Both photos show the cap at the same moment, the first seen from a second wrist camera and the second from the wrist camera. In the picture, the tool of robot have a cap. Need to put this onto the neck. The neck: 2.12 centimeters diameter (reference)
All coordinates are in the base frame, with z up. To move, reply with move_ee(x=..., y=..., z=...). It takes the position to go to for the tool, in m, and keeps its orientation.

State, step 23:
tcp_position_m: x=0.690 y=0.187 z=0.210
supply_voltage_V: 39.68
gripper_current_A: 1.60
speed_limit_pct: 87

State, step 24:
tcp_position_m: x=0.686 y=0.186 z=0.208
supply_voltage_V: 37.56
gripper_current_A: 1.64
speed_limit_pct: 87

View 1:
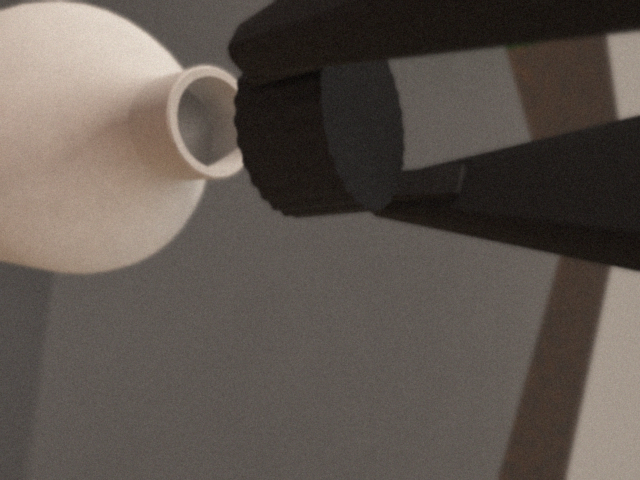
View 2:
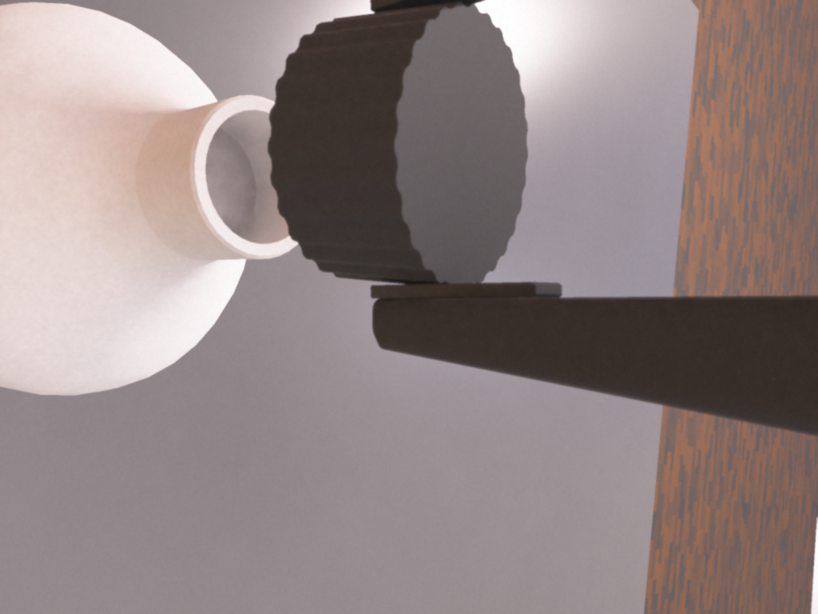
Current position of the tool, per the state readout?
x=0.686 y=0.186 z=0.208
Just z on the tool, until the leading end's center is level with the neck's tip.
move_ee(x=0.686, y=0.186, z=0.186)
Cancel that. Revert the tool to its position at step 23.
move_ee(x=0.690, y=0.187, z=0.210)
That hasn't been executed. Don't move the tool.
move_ee(x=0.686, y=0.186, z=0.208)
